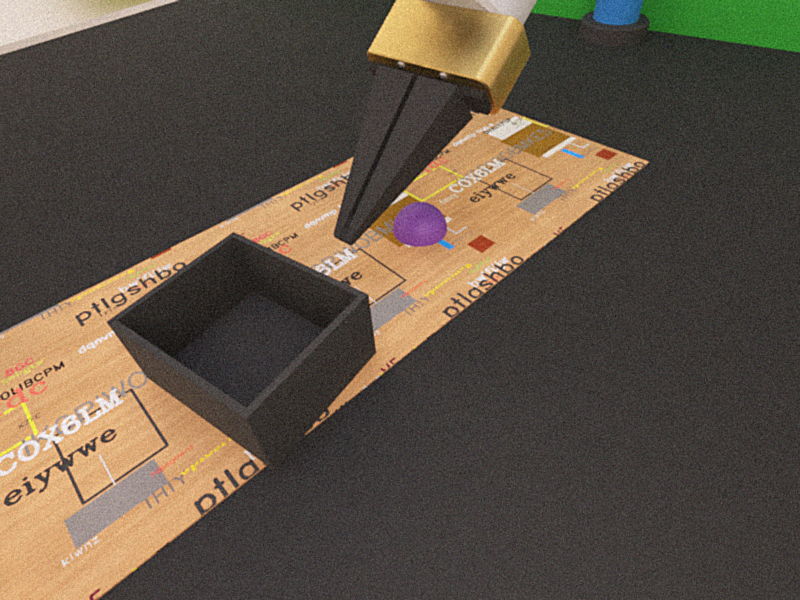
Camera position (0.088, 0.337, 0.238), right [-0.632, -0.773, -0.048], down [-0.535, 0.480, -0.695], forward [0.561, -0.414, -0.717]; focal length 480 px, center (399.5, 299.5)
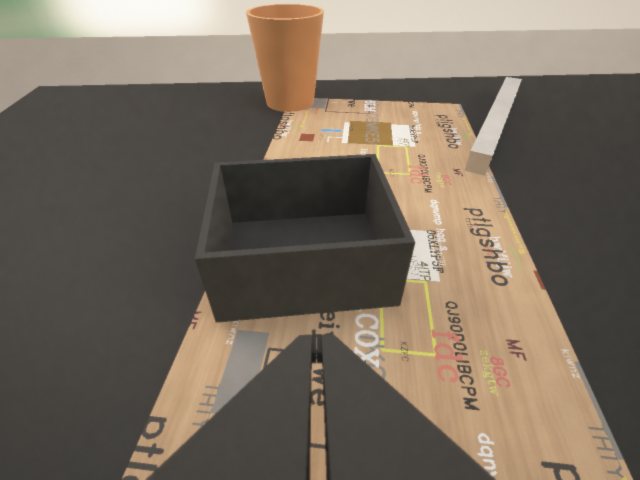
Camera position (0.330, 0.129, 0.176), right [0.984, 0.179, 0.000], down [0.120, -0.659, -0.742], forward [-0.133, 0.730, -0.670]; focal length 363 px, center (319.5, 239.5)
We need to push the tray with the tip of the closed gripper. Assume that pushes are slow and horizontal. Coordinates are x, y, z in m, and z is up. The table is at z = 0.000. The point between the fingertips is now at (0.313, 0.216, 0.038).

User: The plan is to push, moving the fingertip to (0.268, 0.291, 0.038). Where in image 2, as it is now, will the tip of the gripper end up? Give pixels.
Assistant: (266, 220)

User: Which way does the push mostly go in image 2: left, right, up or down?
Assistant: up

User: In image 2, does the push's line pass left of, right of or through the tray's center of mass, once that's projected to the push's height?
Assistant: Left of it

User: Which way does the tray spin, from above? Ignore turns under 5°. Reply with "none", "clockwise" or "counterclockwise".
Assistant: clockwise

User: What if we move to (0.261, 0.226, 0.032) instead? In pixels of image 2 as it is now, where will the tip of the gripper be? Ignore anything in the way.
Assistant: (215, 311)
